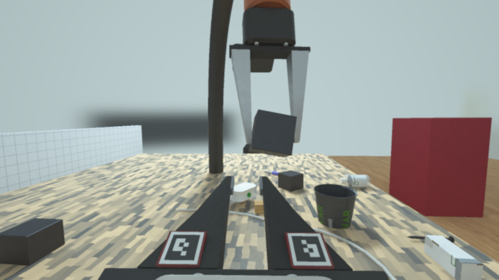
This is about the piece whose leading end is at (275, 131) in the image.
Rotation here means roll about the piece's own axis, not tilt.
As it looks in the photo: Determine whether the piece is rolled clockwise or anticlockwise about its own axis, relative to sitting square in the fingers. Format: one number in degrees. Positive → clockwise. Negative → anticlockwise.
12

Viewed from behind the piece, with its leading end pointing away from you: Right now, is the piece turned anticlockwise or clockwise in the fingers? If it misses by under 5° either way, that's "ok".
anticlockwise
